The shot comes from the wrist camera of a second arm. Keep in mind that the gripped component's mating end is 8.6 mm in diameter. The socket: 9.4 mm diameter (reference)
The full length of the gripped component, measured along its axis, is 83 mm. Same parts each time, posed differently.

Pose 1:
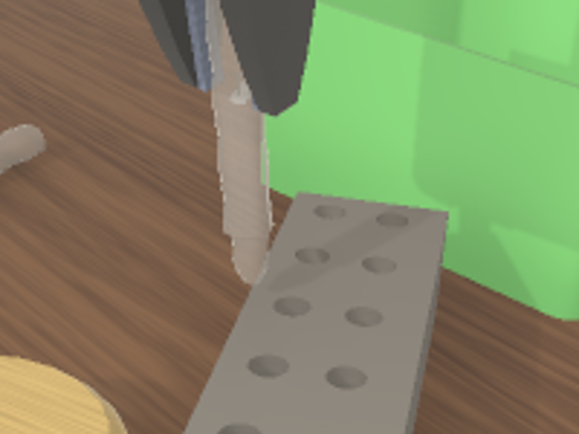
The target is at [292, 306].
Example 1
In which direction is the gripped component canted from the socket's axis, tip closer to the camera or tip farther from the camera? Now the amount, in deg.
5° closer
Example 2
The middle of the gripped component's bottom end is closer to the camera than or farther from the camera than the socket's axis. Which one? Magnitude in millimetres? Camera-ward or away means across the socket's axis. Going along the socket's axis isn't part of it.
3 mm farther
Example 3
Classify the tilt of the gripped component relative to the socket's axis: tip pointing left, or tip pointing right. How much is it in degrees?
6° right
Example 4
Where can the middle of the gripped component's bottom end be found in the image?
[253, 281]
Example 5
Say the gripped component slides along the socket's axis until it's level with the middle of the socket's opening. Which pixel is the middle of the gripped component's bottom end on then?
[252, 299]

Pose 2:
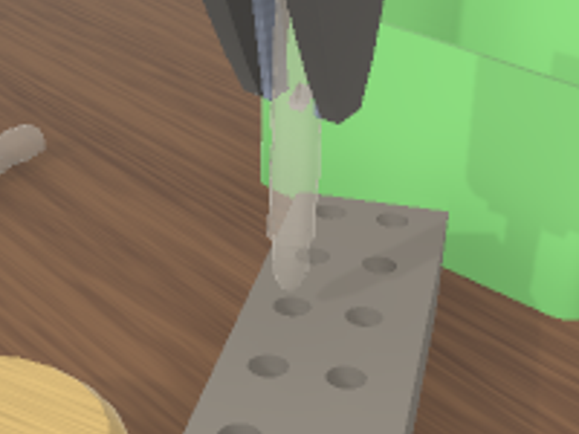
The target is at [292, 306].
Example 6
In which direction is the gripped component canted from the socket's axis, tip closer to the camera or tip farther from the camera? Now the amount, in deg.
0°
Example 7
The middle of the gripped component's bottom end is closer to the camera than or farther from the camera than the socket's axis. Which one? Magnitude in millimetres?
4 mm closer
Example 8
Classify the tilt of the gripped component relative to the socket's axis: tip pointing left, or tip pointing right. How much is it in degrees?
0°
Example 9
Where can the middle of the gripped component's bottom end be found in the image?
[288, 286]
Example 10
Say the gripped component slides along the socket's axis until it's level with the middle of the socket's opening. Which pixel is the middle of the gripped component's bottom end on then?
[287, 314]

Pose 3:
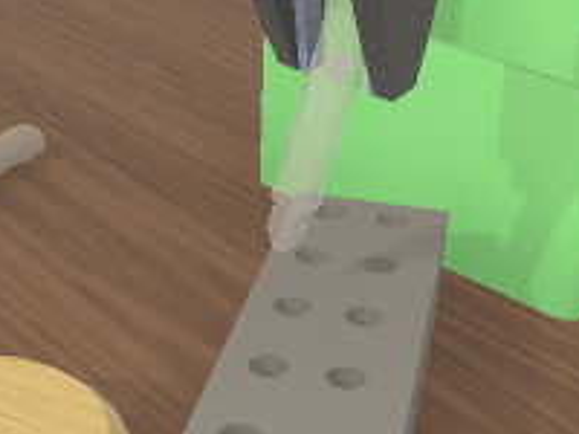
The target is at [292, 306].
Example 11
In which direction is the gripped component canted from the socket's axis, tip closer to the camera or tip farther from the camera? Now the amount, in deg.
6° farther
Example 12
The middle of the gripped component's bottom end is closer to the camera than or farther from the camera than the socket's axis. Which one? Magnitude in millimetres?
0 mm
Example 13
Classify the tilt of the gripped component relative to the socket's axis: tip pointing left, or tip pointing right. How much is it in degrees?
13° left
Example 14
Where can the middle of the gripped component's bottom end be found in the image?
[280, 247]
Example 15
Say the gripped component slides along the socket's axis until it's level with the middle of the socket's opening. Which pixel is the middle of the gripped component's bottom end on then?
[277, 306]

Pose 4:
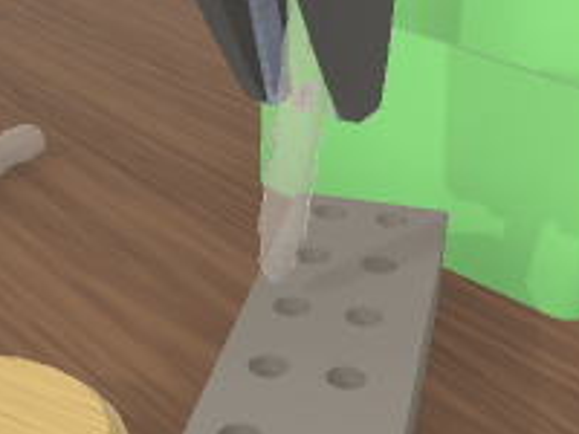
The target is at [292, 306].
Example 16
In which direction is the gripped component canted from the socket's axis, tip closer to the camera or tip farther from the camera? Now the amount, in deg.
5° farther
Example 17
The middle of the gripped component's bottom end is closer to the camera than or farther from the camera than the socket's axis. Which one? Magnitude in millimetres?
0 mm
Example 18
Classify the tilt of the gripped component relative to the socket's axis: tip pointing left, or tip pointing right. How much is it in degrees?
5° left
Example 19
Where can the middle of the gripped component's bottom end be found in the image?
[274, 278]
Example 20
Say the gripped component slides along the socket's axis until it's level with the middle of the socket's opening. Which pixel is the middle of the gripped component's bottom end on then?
[273, 305]

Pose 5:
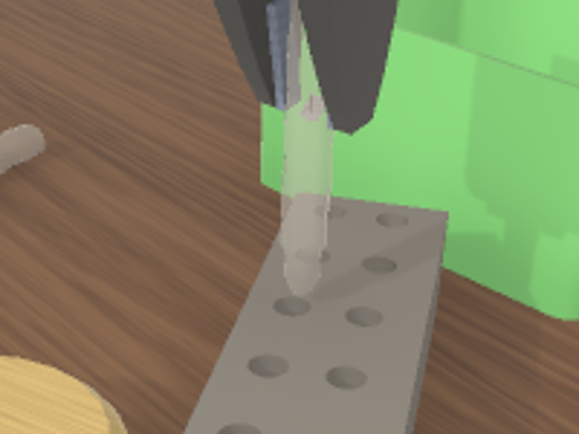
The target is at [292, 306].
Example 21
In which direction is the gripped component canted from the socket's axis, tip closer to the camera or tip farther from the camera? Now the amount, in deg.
0°
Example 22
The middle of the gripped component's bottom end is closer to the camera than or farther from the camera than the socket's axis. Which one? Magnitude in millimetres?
0 mm
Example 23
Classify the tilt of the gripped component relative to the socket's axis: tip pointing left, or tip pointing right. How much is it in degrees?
0°
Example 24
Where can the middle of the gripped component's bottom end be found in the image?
[300, 292]
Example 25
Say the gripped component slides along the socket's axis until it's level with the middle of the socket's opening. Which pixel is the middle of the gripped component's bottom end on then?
[299, 307]

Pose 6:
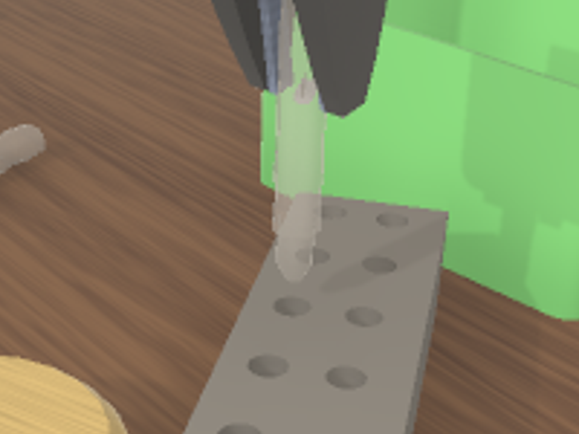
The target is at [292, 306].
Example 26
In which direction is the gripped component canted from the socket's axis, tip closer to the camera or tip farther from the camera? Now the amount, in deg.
0°
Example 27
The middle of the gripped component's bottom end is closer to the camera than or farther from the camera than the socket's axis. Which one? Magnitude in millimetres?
0 mm
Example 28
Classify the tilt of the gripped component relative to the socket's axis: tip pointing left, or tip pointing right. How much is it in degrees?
0°
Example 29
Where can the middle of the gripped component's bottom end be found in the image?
[293, 278]
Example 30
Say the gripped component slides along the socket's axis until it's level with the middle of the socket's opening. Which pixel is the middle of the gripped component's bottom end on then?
[292, 306]

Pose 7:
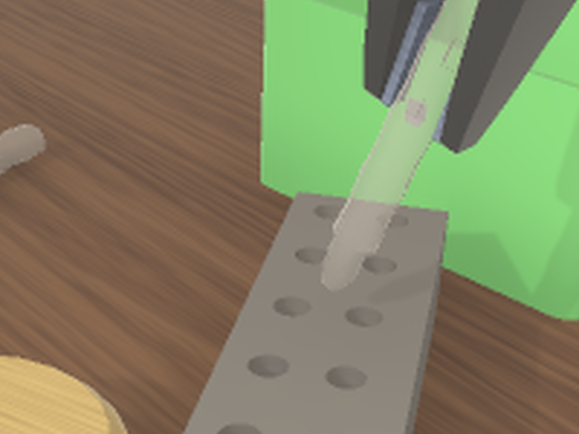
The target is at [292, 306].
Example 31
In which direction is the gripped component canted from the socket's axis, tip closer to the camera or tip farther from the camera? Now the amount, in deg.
0°
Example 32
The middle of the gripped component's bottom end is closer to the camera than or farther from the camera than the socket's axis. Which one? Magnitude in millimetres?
6 mm closer
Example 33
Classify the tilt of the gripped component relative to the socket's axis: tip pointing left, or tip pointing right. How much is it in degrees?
20° left
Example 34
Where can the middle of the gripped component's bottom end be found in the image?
[330, 286]
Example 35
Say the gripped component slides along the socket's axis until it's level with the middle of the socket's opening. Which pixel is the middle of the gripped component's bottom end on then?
[328, 321]

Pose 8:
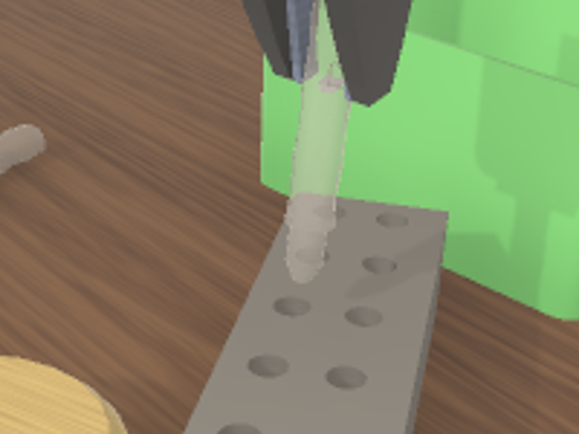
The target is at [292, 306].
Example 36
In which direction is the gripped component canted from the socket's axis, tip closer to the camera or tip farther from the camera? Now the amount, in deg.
10° closer
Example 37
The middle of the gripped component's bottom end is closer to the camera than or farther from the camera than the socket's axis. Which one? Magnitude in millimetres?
8 mm closer
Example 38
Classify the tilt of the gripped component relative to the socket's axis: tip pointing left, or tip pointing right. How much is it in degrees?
5° left
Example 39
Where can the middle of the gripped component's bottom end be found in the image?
[301, 280]
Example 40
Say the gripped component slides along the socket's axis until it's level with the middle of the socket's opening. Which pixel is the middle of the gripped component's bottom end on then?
[299, 322]
